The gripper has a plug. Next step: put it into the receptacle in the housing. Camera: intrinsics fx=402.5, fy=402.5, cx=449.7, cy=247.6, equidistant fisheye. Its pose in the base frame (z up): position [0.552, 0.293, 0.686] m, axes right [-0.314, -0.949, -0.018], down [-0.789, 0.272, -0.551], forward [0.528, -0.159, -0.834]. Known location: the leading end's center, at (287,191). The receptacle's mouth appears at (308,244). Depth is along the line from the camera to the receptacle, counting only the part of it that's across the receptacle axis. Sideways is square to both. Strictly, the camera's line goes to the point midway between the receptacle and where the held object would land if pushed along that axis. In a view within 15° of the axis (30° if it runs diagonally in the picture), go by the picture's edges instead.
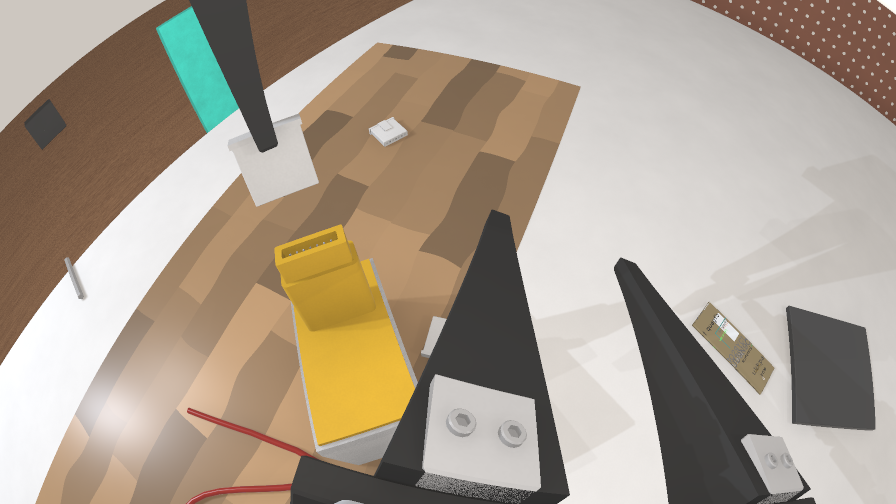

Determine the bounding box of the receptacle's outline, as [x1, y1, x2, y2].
[281, 230, 338, 258]
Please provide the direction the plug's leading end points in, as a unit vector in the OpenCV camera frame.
[0.12, 0.75, 0.65]
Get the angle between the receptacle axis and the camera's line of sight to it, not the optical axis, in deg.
52°
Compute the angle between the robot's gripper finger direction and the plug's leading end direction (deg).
4°
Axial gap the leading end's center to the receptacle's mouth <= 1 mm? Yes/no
No
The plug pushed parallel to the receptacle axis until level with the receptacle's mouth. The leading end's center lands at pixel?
(312,249)
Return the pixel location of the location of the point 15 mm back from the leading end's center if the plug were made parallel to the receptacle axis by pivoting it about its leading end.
(272,156)
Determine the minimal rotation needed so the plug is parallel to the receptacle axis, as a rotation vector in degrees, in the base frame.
[0, -4, 0]
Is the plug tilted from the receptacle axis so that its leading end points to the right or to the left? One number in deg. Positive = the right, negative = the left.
-1
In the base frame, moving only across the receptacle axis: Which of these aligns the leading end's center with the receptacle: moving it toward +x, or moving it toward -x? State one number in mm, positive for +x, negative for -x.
3
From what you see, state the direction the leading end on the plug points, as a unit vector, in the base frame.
[-0.29, -0.01, -0.96]
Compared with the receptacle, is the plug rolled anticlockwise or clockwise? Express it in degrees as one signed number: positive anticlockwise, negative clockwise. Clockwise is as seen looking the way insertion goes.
4
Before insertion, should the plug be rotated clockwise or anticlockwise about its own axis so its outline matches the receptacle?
Clockwise
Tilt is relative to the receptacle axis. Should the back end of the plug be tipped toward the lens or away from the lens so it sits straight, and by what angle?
Toward the lens, 4°
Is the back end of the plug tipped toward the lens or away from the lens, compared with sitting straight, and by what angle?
Away from the lens, 4°
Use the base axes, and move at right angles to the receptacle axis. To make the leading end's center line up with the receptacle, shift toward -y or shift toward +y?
+y
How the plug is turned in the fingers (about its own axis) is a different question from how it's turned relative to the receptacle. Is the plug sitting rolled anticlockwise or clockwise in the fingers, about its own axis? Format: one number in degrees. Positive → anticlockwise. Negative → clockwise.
-6
